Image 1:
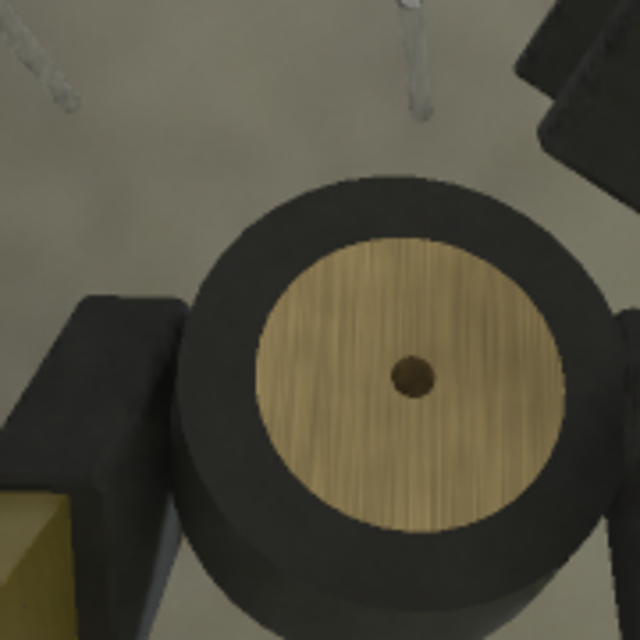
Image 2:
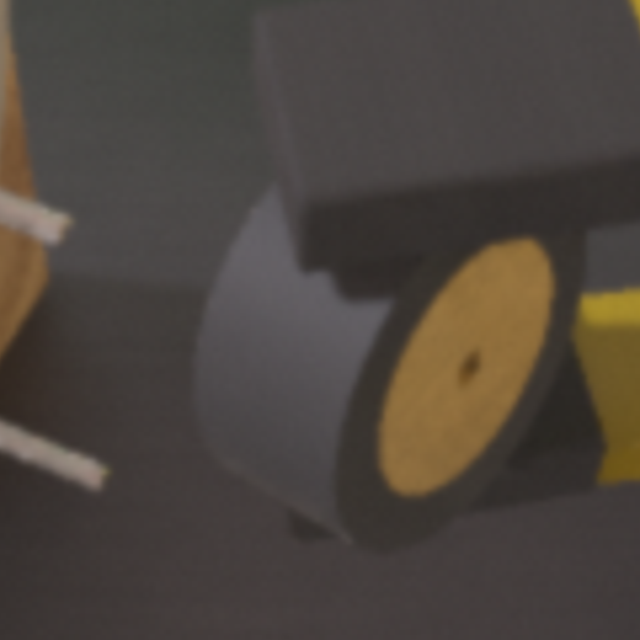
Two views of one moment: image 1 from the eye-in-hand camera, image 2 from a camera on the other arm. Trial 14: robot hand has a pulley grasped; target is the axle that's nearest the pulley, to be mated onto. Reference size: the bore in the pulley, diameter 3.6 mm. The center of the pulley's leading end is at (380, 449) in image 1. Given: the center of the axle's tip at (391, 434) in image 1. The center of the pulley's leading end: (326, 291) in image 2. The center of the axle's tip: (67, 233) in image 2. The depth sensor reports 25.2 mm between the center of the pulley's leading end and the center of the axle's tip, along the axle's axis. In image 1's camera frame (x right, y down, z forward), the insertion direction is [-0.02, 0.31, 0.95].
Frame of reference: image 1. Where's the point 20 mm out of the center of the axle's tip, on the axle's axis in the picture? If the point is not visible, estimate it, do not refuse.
(381, 410)
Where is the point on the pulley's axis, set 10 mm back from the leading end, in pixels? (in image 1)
(399, 408)
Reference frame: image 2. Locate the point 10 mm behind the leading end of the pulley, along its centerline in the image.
(410, 336)
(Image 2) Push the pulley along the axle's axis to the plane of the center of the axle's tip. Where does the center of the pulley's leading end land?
(87, 199)
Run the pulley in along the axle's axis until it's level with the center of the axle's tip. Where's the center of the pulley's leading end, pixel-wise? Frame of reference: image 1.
(393, 474)
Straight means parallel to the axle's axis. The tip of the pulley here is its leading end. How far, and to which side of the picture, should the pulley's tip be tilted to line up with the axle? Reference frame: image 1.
11.9° to the right
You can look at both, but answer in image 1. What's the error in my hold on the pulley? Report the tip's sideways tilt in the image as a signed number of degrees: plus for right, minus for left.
-11.9°
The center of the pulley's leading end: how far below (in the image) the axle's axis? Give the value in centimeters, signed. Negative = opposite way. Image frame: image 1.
0.4
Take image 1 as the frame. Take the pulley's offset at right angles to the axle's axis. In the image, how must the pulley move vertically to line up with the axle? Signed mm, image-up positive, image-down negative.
+4 mm
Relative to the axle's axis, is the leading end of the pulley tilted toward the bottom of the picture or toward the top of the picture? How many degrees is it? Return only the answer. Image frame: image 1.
14.7° down
